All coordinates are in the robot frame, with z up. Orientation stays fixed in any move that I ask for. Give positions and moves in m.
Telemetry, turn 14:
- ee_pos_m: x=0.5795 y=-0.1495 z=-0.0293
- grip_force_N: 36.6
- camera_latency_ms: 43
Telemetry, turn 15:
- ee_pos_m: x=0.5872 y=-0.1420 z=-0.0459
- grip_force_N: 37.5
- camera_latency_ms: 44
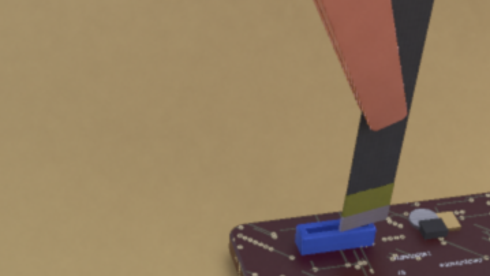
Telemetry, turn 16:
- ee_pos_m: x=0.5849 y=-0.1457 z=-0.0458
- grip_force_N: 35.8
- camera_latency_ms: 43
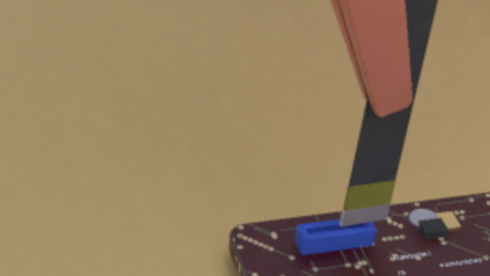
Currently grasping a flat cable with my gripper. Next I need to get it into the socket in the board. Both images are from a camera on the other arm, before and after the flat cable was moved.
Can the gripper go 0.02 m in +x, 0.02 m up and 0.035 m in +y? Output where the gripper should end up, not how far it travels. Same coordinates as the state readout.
x=0.6049 y=-0.1107 z=-0.0258
